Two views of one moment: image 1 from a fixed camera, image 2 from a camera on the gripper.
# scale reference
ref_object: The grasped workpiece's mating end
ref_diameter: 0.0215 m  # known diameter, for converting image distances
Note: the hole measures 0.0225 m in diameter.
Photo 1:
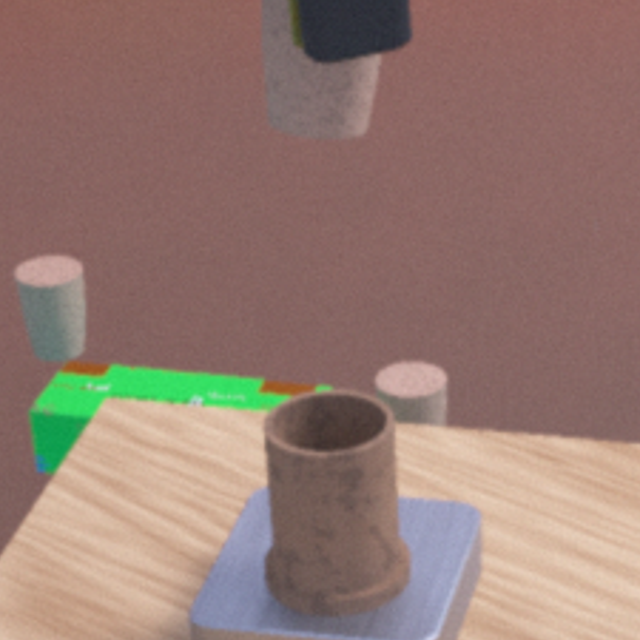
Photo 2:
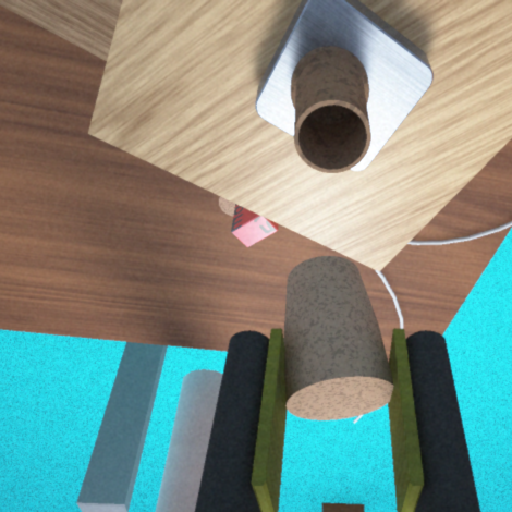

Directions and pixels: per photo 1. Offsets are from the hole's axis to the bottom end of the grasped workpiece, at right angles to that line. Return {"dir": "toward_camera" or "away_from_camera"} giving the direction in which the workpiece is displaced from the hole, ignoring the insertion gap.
{"dir": "toward_camera"}
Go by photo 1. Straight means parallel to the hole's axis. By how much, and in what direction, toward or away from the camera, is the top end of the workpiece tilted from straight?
8° away from the camera
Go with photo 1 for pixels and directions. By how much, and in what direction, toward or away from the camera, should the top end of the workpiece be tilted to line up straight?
8° toward the camera
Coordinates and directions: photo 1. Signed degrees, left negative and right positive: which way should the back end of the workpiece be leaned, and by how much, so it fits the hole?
-6°
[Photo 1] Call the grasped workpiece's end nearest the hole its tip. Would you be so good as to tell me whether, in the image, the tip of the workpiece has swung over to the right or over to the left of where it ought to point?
It has swung 6° over to the left.
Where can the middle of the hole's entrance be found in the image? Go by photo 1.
(329, 422)
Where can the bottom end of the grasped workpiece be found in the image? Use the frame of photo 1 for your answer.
(318, 125)
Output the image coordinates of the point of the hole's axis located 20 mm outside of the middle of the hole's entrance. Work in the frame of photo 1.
(323, 331)
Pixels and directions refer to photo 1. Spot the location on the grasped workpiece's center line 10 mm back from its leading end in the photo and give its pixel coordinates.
(320, 70)
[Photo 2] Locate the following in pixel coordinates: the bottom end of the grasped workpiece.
(323, 279)
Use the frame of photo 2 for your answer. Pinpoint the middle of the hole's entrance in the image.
(332, 139)
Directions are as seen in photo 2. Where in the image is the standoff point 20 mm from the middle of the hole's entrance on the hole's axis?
(334, 173)
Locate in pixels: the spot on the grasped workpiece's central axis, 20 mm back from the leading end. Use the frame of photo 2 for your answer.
(334, 352)
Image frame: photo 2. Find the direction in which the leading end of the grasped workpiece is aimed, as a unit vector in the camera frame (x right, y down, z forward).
[-0.13, -0.85, 0.51]
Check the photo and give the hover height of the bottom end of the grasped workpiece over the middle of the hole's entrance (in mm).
64.2
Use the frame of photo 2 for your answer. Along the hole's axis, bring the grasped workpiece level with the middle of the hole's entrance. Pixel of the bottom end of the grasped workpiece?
(319, 139)
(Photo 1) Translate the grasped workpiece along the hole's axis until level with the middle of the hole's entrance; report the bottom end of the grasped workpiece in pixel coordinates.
(336, 432)
